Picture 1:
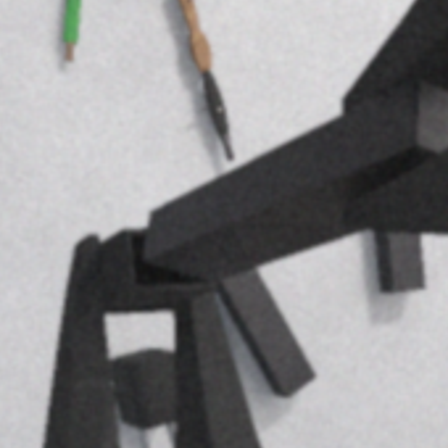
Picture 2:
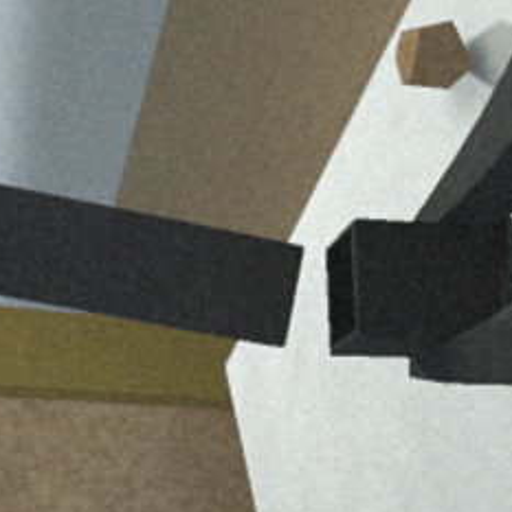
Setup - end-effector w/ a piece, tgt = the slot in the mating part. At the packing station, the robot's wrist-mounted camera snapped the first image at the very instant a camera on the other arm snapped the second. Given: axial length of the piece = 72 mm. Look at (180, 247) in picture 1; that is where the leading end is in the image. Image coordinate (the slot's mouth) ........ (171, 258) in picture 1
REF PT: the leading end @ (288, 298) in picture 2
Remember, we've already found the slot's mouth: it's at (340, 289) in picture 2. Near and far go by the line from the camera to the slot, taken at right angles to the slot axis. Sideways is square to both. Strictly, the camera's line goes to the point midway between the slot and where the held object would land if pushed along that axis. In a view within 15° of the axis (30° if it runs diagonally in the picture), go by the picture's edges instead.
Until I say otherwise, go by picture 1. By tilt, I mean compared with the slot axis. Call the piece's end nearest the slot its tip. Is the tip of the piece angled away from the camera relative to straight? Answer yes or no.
no
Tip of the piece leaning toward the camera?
Yes
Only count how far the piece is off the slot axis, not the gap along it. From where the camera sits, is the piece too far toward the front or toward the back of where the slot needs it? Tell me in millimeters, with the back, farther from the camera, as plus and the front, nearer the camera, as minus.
-1.6 mm
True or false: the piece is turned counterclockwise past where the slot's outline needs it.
False
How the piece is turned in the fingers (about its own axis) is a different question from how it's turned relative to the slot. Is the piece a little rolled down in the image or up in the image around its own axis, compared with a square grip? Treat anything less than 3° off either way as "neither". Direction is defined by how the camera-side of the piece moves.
up
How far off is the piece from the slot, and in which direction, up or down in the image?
1.3 mm up
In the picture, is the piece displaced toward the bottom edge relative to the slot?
No
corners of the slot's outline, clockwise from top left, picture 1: (130, 233), (206, 231), (212, 283), (135, 286)
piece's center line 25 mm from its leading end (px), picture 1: (255, 216)
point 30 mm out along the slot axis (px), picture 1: (235, 229)
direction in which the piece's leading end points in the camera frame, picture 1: [-0.43, 0.19, 0.88]
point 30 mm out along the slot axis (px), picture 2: (170, 281)
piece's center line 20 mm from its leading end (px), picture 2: (174, 276)
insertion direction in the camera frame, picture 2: [0.98, 0.01, 0.18]
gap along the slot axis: 9.2 mm
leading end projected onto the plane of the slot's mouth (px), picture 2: (339, 300)
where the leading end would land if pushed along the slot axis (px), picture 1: (163, 255)
